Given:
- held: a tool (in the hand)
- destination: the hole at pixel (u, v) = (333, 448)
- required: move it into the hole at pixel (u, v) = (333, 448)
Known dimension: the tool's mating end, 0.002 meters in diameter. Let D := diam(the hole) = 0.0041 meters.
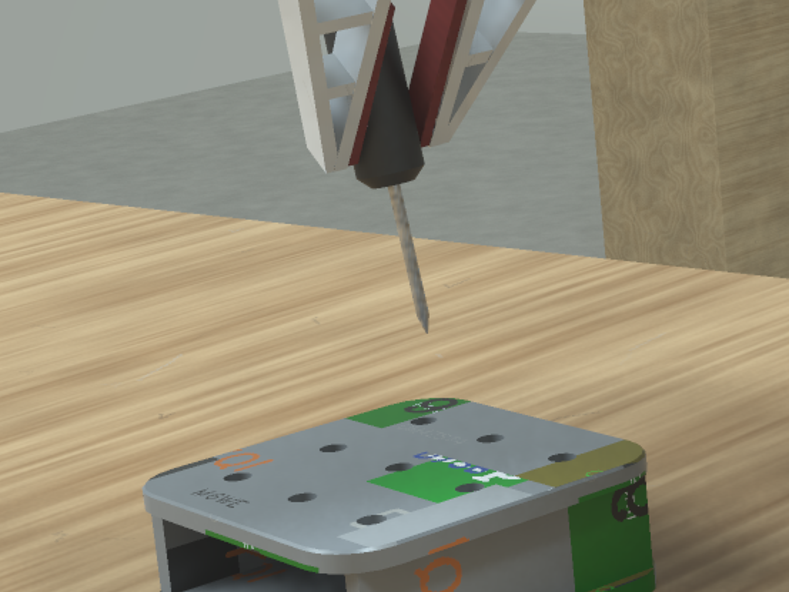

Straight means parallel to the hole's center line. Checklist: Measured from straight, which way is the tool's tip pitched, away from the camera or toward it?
The tip is pitched 6° toward the camera.
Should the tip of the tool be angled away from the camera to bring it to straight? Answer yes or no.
yes
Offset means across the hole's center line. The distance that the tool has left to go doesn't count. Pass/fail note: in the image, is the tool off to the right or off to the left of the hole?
Off to the right
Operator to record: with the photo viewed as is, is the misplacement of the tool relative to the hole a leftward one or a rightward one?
Rightward
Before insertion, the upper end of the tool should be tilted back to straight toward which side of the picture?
Right
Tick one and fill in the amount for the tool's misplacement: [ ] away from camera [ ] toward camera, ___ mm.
Away from camera, 26.4 mm
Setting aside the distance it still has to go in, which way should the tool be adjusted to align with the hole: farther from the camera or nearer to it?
Nearer
